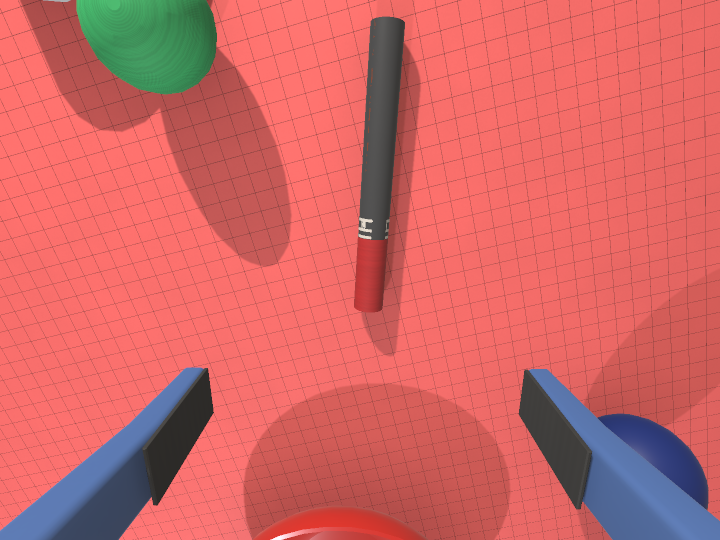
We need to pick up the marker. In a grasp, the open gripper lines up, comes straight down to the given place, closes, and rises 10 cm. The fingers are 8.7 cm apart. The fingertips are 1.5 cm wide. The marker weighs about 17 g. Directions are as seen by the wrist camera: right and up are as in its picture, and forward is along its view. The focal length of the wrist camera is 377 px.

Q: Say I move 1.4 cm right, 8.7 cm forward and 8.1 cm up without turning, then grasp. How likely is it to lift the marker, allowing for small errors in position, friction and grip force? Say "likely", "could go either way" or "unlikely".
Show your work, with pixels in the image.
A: Open fingertips: (306, 178) and (476, 178)
Their height above the table: 0.8 cm
Way in: clear.
The fingers overlap it by 0.8 cm from their tips.
Width at the pads: 1.5 cm
Once gripped, the pads press on it head-on.
Weight: about 17 g
Center of mass: (377, 179), 0.1 cm horizontally from the middle of where it's gripped
The pads can hold that.
Answer: likely

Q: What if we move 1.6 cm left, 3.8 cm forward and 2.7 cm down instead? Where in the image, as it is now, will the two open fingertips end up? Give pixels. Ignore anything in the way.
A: (208, 428) and (435, 429)

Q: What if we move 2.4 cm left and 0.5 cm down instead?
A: (124, 408) and (433, 410)

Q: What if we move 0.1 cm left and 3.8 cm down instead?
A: (208, 526) and (518, 529)

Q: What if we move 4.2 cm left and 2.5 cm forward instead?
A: (117, 367) and (368, 368)
